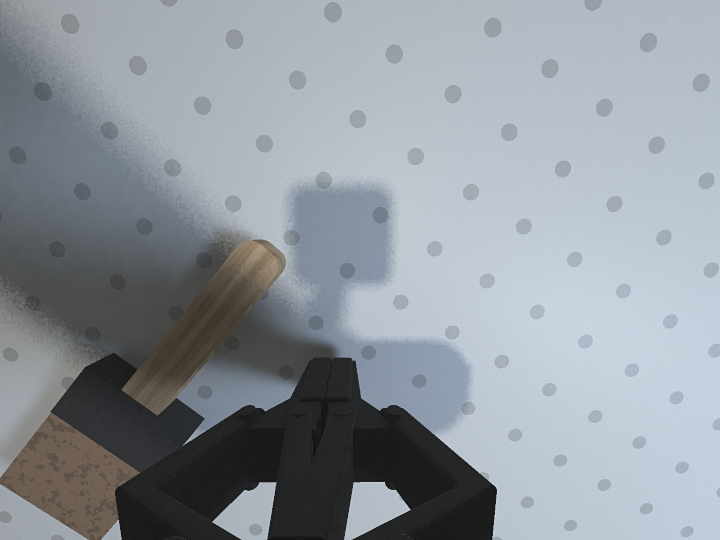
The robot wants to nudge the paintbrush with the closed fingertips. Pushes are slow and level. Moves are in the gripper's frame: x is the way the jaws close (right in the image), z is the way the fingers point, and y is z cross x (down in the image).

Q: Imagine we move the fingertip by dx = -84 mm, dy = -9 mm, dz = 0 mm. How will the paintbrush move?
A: It slides, and turns counterclockwise by about 30° (seen from above).

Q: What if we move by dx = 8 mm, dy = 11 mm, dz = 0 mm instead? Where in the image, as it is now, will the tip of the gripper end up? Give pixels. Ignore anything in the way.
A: (350, 402)
